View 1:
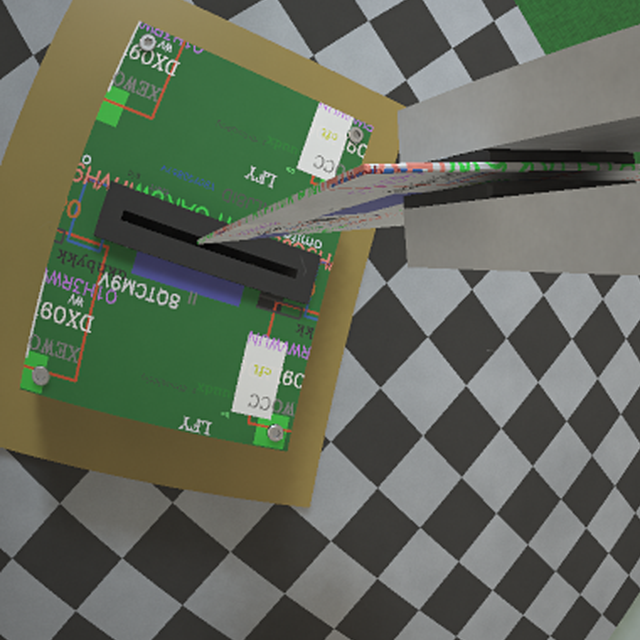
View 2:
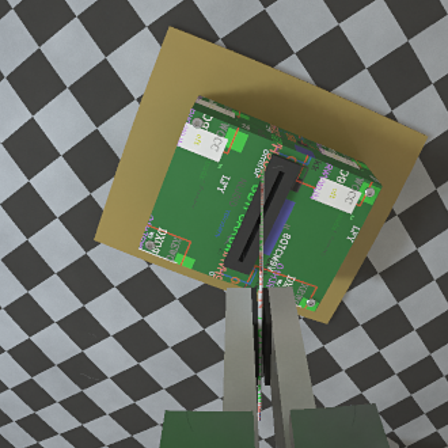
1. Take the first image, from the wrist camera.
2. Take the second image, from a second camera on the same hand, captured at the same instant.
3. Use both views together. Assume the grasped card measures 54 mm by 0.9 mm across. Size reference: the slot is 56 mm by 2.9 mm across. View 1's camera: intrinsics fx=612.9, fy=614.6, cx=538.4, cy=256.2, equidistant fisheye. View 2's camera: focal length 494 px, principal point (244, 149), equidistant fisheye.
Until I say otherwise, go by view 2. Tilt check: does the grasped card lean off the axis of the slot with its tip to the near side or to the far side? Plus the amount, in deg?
0°
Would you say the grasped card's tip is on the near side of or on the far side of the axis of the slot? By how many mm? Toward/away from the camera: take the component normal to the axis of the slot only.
Near side, 15 mm
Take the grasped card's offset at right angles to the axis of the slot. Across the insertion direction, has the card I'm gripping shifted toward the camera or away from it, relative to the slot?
It has shifted toward the camera.
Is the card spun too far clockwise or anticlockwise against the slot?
anticlockwise
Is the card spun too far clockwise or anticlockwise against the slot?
anticlockwise
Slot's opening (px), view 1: (211, 246)
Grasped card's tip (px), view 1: (311, 231)
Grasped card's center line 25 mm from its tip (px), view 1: (356, 220)
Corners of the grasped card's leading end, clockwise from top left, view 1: (203, 239), (407, 221), (407, 225), (203, 243)
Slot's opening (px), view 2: (260, 218)
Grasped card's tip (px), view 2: (262, 228)
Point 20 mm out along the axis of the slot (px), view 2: (261, 234)
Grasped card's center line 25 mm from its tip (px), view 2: (262, 254)
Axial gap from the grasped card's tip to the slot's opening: 46 mm
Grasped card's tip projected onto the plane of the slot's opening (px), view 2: (259, 191)
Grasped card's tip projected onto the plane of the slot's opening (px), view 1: (260, 239)
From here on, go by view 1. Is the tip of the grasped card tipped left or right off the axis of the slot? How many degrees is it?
0°
